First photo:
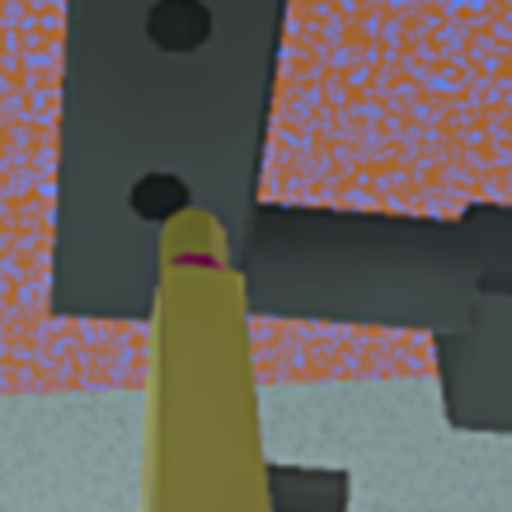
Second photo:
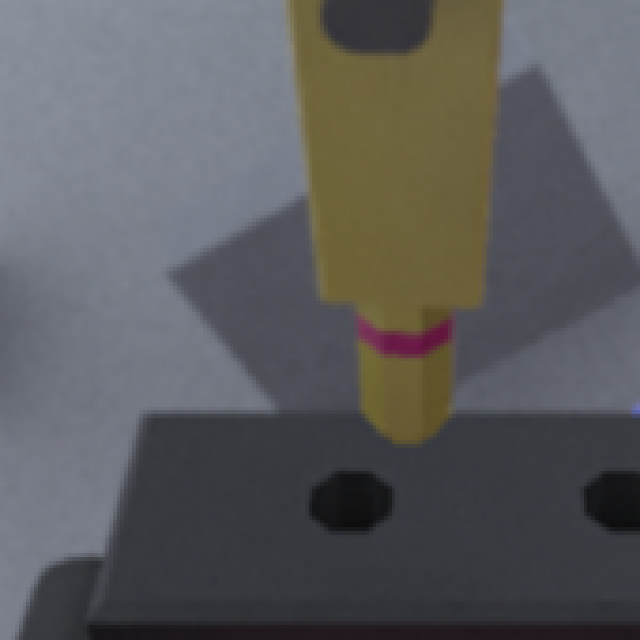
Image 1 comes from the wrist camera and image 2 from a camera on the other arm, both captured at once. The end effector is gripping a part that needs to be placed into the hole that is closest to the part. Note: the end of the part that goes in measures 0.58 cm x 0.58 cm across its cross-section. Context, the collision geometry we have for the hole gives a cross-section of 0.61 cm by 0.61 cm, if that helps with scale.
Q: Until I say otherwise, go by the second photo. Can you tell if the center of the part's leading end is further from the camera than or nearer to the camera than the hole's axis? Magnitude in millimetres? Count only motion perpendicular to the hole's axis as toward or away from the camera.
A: nearer, 2.9 mm

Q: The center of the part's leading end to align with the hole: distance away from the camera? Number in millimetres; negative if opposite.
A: 2.9
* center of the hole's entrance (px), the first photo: (160, 197)
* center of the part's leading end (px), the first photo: (192, 224)
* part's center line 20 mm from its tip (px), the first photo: (196, 362)
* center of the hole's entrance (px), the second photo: (351, 501)
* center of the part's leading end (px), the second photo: (408, 423)
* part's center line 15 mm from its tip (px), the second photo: (404, 239)
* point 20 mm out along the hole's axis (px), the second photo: (335, 288)
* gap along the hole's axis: 10.4 mm
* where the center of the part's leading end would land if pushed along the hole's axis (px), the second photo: (411, 527)
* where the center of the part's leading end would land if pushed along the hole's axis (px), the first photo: (189, 162)
